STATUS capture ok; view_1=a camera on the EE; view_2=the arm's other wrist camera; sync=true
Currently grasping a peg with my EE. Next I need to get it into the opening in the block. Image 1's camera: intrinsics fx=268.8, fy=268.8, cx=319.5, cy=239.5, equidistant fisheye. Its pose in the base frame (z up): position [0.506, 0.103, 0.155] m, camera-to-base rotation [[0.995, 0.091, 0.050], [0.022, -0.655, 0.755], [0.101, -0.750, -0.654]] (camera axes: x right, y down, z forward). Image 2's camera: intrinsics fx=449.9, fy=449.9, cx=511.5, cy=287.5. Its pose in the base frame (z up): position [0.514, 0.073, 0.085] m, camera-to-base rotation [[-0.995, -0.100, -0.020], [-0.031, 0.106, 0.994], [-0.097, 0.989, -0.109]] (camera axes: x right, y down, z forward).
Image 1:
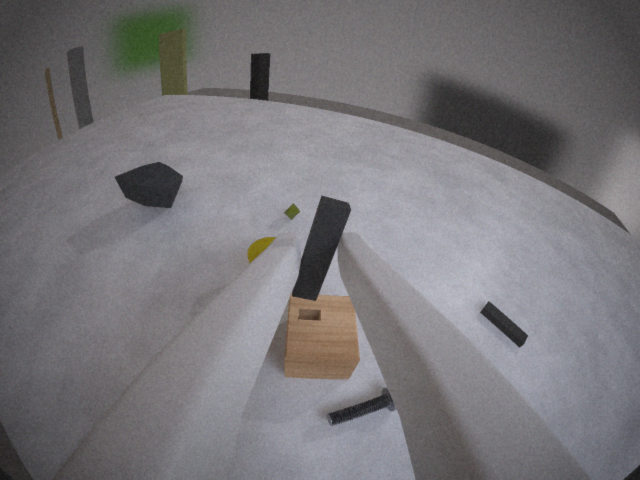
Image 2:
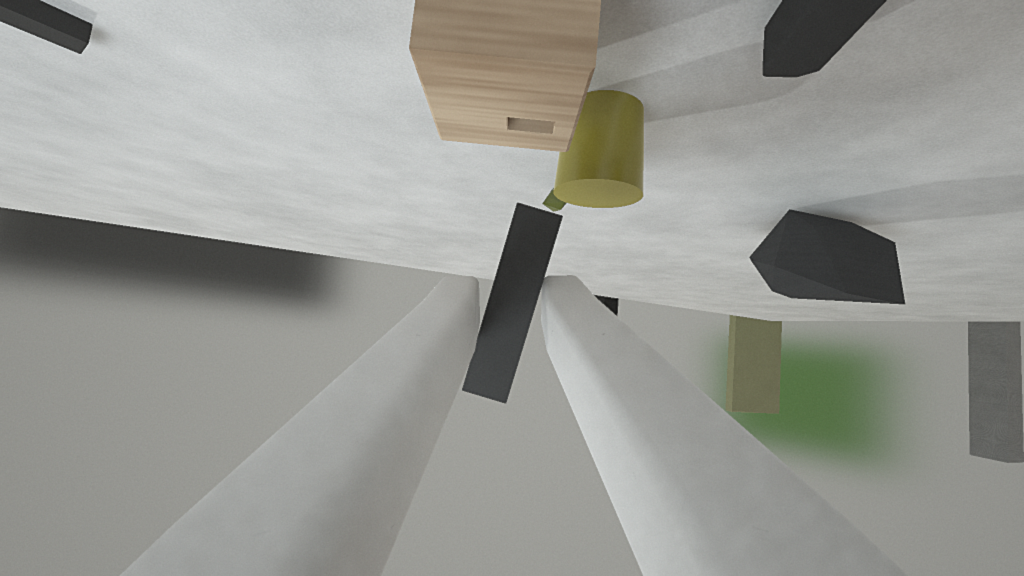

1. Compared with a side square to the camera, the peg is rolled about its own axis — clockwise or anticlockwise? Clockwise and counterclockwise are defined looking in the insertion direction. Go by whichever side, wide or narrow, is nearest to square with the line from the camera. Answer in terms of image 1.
Anticlockwise
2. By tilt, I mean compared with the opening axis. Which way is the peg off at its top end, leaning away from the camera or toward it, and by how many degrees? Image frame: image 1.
Away from the camera, 12°
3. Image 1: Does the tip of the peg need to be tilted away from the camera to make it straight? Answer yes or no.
yes
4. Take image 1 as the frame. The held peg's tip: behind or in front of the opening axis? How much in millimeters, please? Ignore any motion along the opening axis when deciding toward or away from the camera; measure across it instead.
4 mm in front
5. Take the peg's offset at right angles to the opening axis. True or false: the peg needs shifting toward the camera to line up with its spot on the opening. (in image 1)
False
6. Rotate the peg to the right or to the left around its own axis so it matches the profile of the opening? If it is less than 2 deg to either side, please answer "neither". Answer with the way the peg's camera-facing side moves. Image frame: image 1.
neither
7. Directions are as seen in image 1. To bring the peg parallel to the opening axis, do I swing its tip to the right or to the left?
Right
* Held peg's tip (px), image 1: x=303, y=294
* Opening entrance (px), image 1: x=309, y=314
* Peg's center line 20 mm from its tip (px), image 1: x=315, y=260
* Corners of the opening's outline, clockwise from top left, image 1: x=298, y=308, x=320, y=309, x=320, y=320, x=298, y=319
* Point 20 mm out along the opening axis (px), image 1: x=312, y=292
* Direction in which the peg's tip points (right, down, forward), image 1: [-0.29, 0.83, 0.47]
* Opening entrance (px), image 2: x=530, y=126
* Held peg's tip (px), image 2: x=539, y=210
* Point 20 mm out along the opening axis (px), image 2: x=523, y=201
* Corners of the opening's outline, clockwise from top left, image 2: x=507, y=117, x=555, y=122, x=552, y=134, x=507, y=130
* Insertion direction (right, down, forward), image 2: [0.10, -0.99, 0.11]
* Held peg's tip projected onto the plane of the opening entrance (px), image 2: x=548, y=120
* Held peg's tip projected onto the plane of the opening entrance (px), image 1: x=301, y=320
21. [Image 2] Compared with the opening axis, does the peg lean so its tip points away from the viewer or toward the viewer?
Toward
